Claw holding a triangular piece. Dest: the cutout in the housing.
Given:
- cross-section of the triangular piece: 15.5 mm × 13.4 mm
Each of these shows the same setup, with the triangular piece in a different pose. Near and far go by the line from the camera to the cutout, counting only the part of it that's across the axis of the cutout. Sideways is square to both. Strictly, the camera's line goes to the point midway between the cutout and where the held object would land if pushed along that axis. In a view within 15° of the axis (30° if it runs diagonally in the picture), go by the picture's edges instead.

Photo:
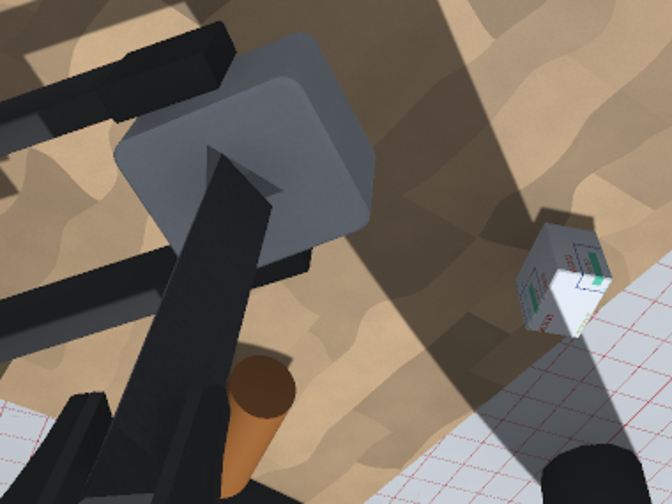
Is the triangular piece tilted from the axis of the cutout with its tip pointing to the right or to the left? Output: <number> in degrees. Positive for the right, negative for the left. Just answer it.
-2
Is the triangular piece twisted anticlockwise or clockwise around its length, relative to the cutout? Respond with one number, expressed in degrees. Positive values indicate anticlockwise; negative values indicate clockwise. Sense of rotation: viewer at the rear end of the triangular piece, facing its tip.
-19
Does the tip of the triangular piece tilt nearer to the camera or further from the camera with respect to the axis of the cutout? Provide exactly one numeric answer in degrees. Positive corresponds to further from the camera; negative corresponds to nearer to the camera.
-1
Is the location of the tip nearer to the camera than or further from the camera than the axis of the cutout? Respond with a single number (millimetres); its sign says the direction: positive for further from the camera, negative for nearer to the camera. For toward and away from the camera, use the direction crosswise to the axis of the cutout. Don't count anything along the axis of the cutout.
0.1
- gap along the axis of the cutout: 1.0 mm

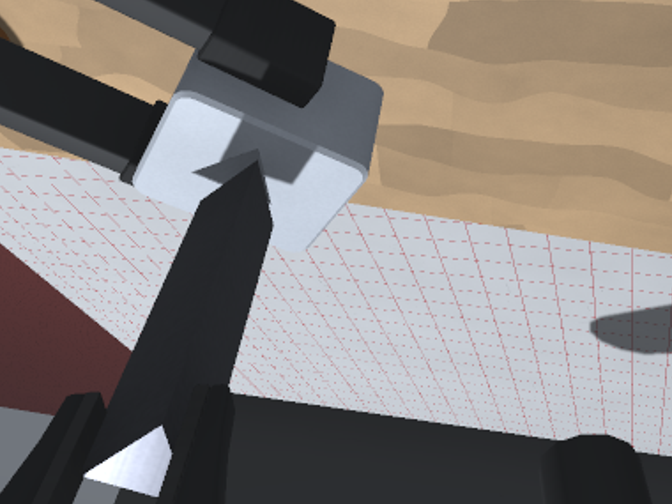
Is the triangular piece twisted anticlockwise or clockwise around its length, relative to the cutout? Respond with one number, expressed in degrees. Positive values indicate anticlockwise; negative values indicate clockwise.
8
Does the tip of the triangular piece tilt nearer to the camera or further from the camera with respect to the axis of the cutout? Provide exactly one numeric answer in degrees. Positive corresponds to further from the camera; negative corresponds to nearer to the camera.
20
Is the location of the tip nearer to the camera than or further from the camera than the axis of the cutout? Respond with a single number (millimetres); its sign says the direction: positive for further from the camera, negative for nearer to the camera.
-1.9
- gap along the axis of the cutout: 5.3 mm

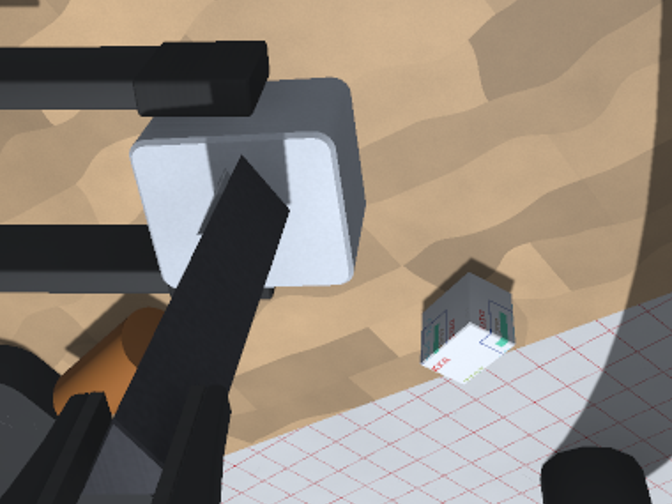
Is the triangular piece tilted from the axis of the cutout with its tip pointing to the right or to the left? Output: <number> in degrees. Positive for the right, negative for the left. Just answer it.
0
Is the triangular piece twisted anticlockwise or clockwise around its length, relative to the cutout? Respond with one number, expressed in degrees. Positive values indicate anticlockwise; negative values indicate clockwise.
-1
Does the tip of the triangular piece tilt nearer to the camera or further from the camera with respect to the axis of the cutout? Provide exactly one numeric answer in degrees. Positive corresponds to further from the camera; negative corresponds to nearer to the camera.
1
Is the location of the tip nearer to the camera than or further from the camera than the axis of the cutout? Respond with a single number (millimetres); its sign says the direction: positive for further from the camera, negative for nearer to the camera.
-6.6
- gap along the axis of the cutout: 0.6 mm

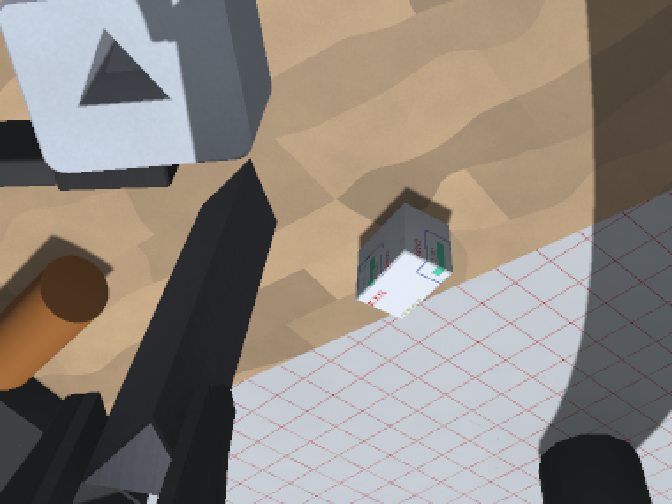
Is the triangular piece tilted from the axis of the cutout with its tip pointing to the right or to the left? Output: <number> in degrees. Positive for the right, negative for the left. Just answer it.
1
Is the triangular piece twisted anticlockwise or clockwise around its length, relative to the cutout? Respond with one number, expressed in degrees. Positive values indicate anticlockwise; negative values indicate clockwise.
-19
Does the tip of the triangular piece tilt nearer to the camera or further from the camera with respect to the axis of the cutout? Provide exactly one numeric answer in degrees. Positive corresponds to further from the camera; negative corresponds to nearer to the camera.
2
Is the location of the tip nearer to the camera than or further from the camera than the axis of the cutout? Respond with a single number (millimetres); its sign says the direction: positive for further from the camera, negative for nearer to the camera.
12.1
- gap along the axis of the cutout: 0.4 mm

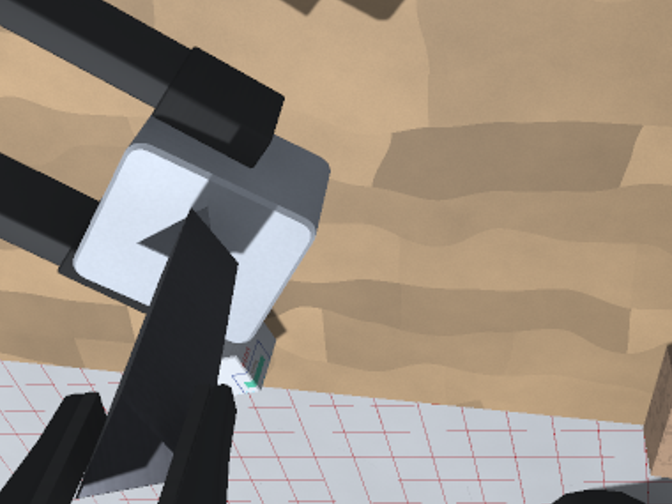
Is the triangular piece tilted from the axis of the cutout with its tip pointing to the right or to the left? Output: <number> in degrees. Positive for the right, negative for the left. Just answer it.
-3
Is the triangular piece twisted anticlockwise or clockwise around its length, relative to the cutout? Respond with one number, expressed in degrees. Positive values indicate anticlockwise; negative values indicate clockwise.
34
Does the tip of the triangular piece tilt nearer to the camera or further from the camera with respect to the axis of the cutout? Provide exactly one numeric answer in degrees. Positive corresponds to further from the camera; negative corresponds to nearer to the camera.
16
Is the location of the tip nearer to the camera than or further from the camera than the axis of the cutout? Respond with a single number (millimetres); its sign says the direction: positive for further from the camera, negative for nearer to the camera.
-1.7
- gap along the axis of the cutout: 1.9 mm

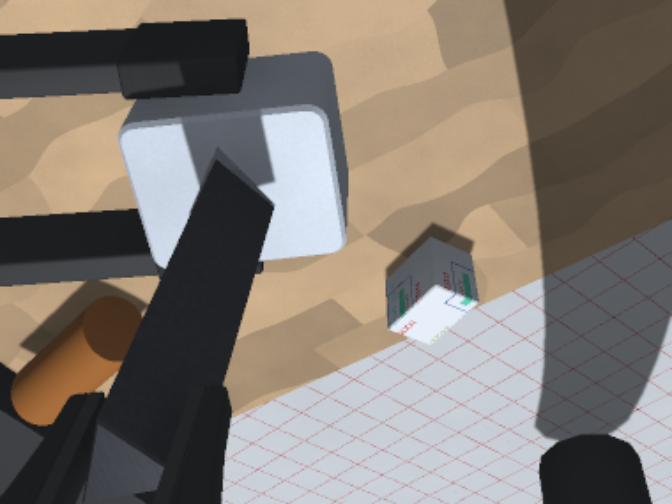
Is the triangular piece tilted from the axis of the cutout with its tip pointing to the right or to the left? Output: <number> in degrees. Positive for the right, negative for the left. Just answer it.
4
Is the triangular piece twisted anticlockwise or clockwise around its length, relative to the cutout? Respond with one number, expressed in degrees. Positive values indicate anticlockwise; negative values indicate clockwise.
9
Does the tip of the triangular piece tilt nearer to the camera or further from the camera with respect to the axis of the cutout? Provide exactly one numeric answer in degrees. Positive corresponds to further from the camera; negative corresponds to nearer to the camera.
2
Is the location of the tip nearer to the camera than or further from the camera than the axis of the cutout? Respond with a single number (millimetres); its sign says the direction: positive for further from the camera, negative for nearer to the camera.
-1.4
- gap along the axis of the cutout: 3.4 mm
